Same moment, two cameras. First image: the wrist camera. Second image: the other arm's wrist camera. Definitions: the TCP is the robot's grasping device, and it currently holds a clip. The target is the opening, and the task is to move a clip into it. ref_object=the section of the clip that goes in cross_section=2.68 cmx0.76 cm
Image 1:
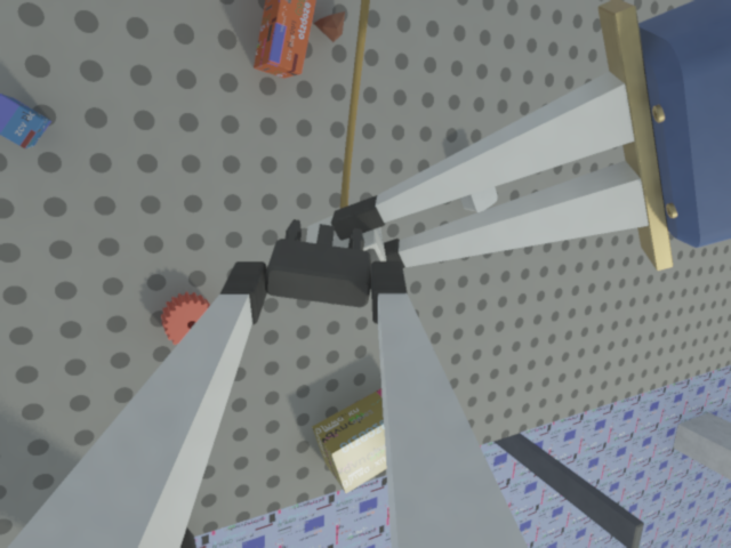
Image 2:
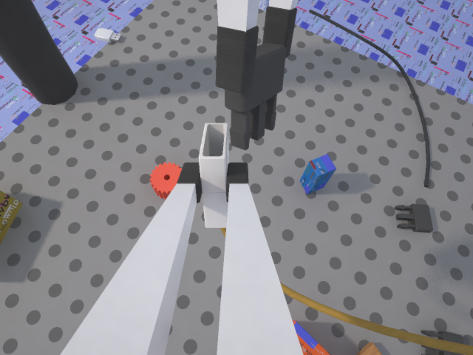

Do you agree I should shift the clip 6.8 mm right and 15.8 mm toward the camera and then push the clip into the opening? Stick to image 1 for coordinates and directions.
No. That move goes the wrong way. Swing the clip's back end 3 degrees right, pivoting on its leading end. Turn it 34 degrees counterclockwise, as seen from its back end. Move the clip 6.8 mm right and 15.8 mm away from the camera. Then push it straight in.
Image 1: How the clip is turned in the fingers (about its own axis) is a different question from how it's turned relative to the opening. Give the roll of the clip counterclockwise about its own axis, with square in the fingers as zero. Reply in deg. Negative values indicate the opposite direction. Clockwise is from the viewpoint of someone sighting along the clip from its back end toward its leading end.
-9
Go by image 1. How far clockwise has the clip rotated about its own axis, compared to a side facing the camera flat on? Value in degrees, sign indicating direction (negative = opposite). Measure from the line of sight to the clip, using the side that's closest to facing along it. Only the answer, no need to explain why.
0
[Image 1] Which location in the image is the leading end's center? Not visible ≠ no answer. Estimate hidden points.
(326, 233)
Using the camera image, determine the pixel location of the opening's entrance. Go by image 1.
(344, 269)
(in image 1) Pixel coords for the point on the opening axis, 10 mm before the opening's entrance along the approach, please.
(344, 284)
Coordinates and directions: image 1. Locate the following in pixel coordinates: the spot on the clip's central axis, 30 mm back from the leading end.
(319, 278)
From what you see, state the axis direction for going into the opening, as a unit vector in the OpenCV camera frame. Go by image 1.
[-0.06, -0.51, 0.86]
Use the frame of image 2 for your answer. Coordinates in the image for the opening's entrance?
(214, 138)
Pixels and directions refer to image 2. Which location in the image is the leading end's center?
(253, 136)
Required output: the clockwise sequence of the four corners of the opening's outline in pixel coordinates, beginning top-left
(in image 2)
(207, 124), (225, 124), (222, 156), (202, 156)
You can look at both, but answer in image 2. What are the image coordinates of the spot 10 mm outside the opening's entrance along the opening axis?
(213, 118)
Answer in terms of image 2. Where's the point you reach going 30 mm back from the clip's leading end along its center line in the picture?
(256, 66)
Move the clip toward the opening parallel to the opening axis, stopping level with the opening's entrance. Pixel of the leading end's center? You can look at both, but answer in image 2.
(253, 140)
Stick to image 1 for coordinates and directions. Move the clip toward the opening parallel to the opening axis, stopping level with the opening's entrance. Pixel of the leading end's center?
(326, 231)
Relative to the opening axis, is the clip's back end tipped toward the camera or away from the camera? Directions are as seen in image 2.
Away
